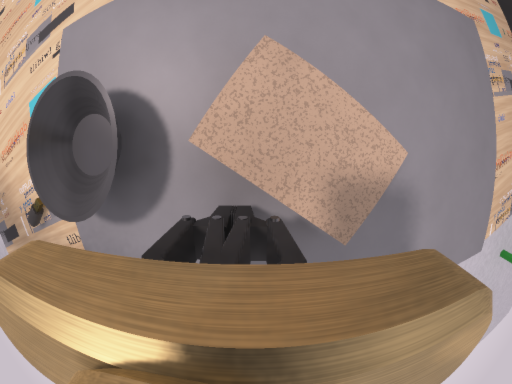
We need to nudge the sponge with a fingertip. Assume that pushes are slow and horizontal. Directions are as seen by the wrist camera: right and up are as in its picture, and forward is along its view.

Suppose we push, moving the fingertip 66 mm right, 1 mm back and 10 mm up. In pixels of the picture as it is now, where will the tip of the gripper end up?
(337, 202)

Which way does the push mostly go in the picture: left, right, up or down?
right

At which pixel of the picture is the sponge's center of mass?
(305, 143)

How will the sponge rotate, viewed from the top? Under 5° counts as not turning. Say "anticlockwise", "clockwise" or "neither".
anticlockwise
